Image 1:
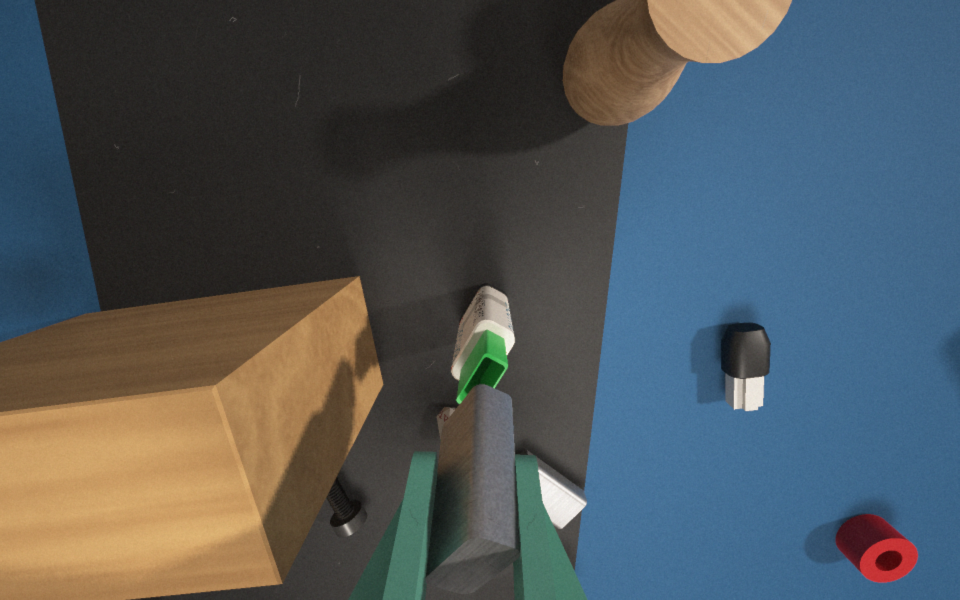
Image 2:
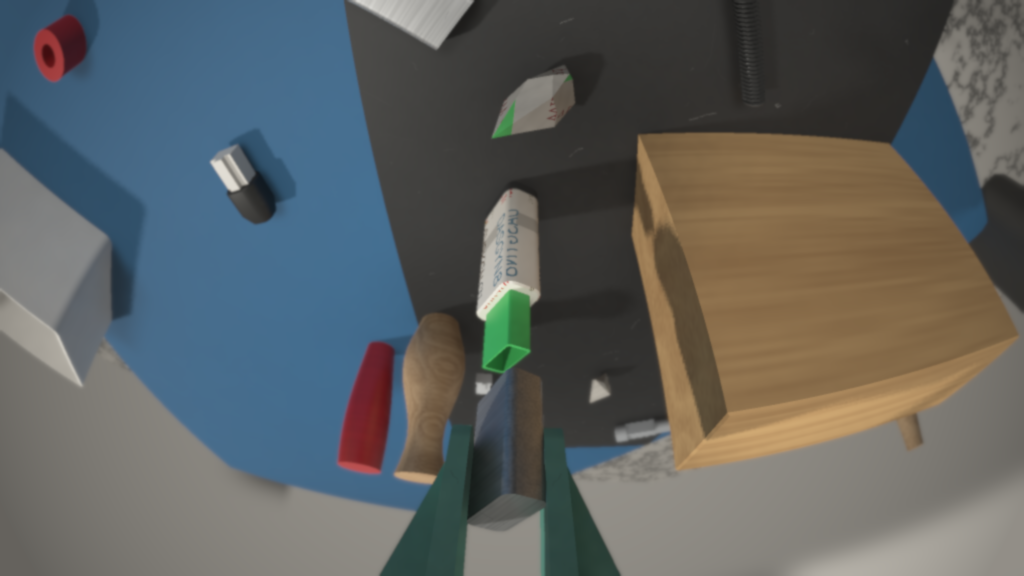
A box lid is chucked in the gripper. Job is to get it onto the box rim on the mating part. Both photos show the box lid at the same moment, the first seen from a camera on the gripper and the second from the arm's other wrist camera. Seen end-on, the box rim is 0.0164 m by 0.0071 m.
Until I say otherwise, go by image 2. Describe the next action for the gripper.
Swing the box lid's rear end 18° farther from the camera, pivoting on its leading end. Shift the box lid 1.2 mm left and 2.3 mm farther from the camera. Then guide it straight on.
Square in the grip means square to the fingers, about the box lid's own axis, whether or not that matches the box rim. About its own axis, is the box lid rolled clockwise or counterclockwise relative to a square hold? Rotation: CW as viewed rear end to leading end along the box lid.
Clockwise
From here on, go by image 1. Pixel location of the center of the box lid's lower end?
(476, 413)
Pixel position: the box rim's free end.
(481, 383)
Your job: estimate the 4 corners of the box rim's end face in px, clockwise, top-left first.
(485, 351), (509, 364), (478, 413), (455, 401)
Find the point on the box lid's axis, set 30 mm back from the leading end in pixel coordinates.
(471, 542)
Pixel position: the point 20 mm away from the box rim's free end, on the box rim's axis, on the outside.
(481, 425)
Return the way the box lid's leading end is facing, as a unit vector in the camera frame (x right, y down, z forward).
[0.02, -0.56, 0.83]
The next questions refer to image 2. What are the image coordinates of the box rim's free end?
(505, 359)
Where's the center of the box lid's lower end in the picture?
(508, 393)
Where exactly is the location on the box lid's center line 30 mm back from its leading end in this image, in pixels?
(505, 496)
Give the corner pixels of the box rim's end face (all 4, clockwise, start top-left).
(481, 367), (508, 343), (531, 350), (503, 373)
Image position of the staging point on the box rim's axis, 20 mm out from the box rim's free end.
(503, 427)
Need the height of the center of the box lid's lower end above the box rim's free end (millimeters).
11.3 mm
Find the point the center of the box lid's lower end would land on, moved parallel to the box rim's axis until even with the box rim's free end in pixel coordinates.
(509, 355)
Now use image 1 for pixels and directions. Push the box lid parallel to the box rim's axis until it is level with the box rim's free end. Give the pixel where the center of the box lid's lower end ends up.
(477, 391)
